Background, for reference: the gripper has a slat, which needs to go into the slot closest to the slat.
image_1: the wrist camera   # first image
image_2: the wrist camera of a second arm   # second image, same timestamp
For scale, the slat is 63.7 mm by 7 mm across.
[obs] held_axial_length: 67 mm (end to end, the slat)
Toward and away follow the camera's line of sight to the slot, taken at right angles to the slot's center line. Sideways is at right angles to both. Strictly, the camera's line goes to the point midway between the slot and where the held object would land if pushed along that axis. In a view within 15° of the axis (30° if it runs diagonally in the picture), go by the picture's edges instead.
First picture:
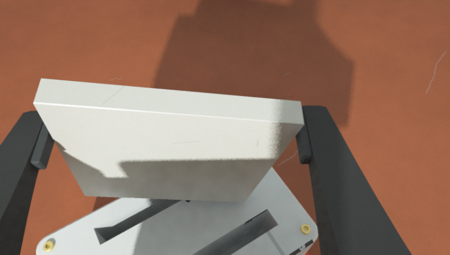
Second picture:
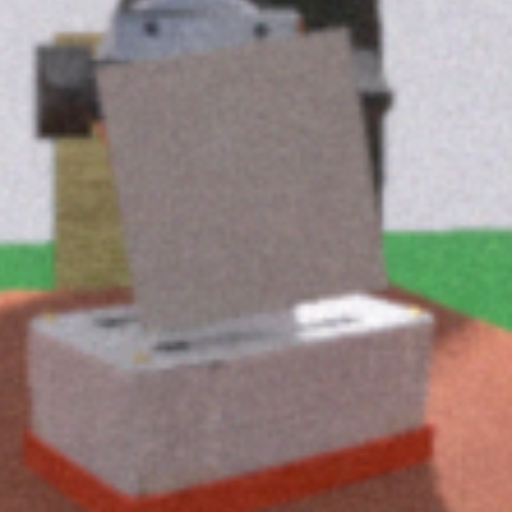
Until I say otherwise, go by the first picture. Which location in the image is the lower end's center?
(168, 191)
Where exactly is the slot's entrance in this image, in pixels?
(170, 196)
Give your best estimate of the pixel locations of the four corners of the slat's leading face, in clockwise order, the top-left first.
(88, 179), (243, 186), (244, 202), (85, 196)
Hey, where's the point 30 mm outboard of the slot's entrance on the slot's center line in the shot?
(158, 163)
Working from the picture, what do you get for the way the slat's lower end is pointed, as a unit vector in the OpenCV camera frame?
[-0.17, 0.49, 0.85]
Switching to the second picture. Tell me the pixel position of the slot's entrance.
(264, 333)
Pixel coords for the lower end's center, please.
(264, 310)
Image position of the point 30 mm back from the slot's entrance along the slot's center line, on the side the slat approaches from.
(267, 216)
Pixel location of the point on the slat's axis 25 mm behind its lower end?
(249, 213)
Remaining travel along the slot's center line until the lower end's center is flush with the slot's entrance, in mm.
6.0 mm
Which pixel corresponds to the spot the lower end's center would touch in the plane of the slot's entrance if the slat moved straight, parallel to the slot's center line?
(264, 333)
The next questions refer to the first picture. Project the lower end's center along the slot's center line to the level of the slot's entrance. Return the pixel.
(170, 196)
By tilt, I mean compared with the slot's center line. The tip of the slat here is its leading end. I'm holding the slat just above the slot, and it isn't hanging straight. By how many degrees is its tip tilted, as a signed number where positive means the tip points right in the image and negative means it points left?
-8°
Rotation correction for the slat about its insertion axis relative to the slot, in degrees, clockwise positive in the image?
-30
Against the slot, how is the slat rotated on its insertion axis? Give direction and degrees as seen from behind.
Clockwise 30°
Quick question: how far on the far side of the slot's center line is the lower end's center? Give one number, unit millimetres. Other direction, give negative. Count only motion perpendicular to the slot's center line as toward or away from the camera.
0.0
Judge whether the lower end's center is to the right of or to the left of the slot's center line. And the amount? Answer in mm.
0.0 mm
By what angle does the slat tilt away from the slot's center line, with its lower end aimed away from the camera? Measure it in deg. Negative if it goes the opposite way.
8
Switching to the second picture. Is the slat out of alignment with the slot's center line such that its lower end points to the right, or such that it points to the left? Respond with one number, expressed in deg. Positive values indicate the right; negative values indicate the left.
11
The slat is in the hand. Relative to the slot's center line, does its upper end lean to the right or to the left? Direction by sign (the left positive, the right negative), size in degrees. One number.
11
